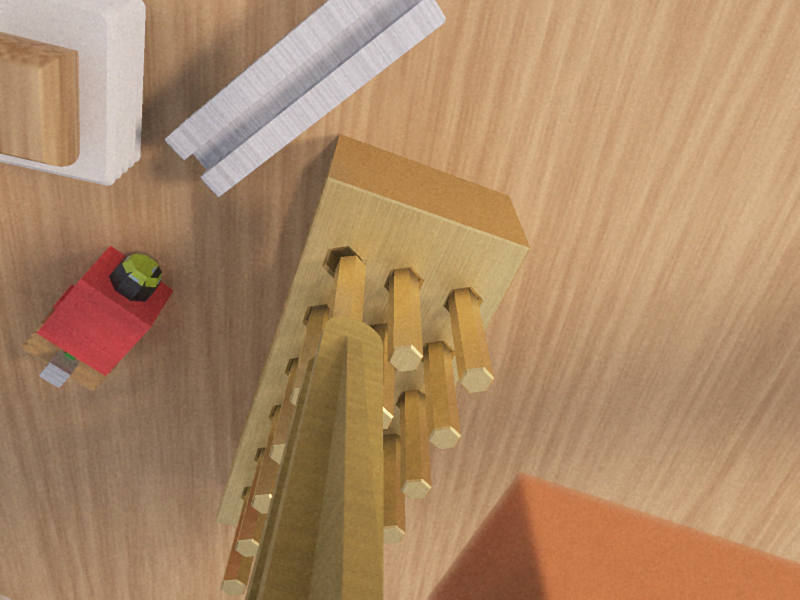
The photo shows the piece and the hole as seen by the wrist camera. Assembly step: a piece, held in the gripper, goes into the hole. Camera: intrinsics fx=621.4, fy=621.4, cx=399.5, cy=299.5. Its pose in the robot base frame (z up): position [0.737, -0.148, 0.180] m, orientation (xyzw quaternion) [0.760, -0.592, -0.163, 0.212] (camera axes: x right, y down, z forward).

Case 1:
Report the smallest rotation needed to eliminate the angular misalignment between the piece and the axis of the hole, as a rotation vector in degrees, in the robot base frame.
[-1, 2, 0]

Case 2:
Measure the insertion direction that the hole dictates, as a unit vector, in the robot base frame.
[0.00, 0.00, -1.00]

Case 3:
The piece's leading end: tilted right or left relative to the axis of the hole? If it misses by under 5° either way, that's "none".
none

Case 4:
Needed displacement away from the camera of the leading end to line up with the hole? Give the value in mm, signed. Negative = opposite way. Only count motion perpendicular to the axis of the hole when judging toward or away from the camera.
-0.5

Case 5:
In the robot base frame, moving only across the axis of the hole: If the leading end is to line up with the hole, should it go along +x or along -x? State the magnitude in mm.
0.3 mm +x

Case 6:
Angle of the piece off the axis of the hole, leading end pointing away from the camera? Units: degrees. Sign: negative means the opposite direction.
-2

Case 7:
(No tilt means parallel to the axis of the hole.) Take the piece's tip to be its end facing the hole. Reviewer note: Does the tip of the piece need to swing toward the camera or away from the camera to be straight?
The tip needs to swing 2° away from the camera.

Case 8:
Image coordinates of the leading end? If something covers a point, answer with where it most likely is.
[350, 266]

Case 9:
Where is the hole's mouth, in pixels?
[342, 263]

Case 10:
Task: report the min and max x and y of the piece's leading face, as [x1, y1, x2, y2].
[338, 256, 363, 277]

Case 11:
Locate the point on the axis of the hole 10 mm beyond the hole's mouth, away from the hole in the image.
[339, 282]

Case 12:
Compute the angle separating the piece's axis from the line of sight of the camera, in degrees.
30

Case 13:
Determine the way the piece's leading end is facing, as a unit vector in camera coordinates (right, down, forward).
[-0.01, -0.55, 0.84]

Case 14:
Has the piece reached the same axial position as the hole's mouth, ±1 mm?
yes

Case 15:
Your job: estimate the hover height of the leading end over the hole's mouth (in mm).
0.3

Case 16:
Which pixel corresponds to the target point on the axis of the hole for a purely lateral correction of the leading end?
[342, 263]

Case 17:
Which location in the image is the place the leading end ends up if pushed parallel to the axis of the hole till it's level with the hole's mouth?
[350, 266]

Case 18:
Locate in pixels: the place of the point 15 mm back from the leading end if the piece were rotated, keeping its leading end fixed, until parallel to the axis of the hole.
[346, 296]
